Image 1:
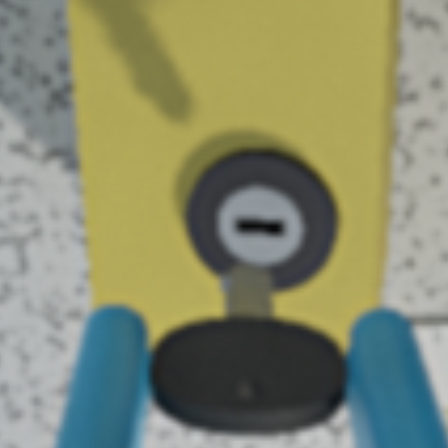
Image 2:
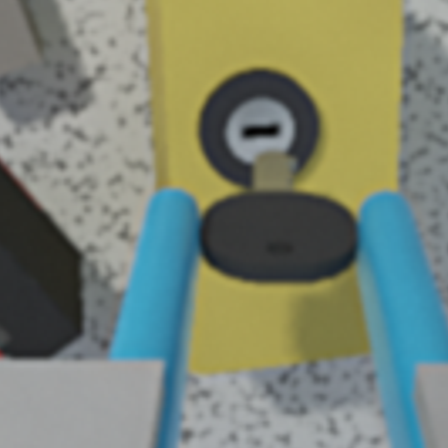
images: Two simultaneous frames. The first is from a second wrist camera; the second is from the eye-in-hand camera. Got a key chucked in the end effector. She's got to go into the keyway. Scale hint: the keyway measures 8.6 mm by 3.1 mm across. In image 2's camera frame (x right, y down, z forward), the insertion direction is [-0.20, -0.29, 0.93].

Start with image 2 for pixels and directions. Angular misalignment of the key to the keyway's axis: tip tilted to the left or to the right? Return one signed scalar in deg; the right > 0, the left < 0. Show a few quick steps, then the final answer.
Tip at (275, 155)
30 mm back along its center line: (278, 229)
If it were straight, that would be at (314, 213)
The difference has a component of 35.0 px to the left
At about 5.98 px/mm, that's 35.0 / 5.98 = 5.9 mm
Its rear end leans asin(5.9 / 30) = 11° that way, so its tip points to the right
=> 11
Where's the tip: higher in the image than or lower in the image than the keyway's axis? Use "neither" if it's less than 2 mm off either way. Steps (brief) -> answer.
Tip at (275, 155), keyway at (260, 131)
Gap along the axis ≈ 15.5 mm
Pushed straight in, it lands at (259, 131)
Its miss has a component of 0.1 px toward the top of the picture
Scale that way ≈ 4.56 px/mm
Offset = 0.1 / 4.56 = 0.0 mm
=> neither
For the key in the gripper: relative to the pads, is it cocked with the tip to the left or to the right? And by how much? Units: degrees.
0 degrees
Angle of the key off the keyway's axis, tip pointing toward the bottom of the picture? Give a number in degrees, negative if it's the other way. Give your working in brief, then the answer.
Tip at (275, 155)
30 mm back along its center line: (278, 229)
If it were straight, that would be at (314, 213)
The difference has a component of 14.3 px toward the bottom of the picture
At about 5.66 px/mm, that's 14.3 / 5.66 = 2.5 mm
Its rear end leans asin(2.5 / 30) = 5° that way, so its tip points toward the top of the picture
=> -5
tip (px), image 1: (244, 271)
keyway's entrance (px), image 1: (260, 226)
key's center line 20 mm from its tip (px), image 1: (246, 330)
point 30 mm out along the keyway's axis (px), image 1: (225, 319)
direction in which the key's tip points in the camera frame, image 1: [-0.01, -0.38, 0.92]
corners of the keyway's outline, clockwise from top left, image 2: (240, 125), (280, 122), (280, 136), (240, 140)
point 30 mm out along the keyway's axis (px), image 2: (293, 180)
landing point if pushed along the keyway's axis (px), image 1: (260, 226)
